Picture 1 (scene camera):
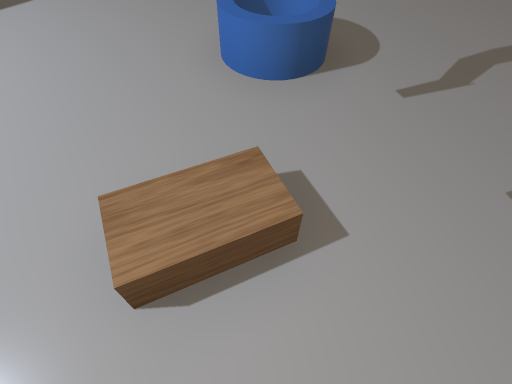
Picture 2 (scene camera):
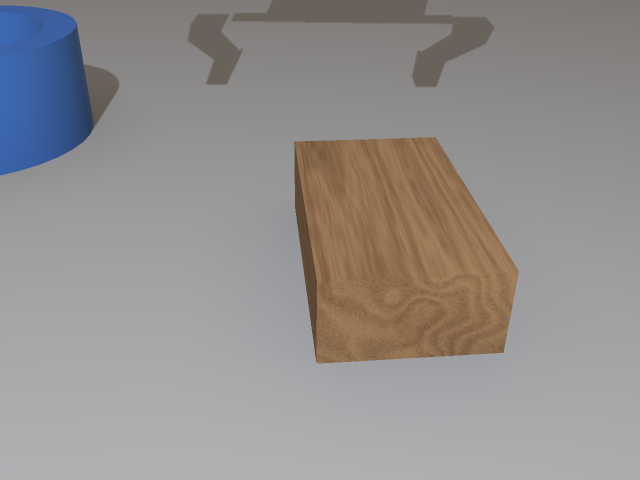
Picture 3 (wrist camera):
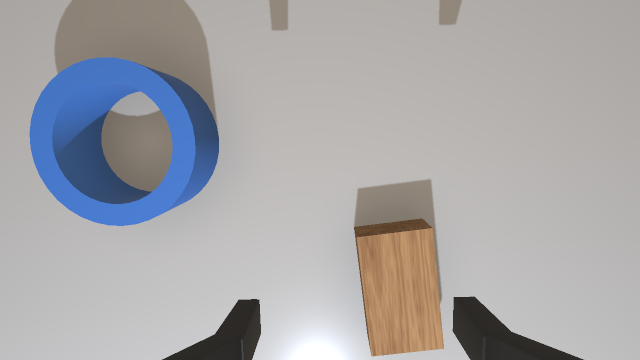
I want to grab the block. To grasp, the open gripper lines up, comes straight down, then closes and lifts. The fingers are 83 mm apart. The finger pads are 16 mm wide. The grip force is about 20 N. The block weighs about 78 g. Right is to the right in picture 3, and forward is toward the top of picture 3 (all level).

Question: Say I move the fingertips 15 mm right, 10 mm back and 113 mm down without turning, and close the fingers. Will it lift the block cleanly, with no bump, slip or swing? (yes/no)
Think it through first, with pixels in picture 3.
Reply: Open fingertips: (309, 251) and (420, 250)
Their height above the table: 9 mm
Way in: a finger hits the block at (428, 247).
Answer: no

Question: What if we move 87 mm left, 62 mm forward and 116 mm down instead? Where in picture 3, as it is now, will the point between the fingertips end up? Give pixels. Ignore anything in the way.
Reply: (226, 154)

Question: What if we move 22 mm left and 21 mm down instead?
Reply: (307, 292)

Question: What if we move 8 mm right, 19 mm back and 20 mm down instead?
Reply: (367, 331)

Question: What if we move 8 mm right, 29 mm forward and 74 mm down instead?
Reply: (361, 210)

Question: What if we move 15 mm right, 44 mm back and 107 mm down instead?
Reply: (364, 297)

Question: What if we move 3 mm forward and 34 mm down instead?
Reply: (351, 276)

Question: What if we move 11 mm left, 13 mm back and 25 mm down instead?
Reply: (330, 314)
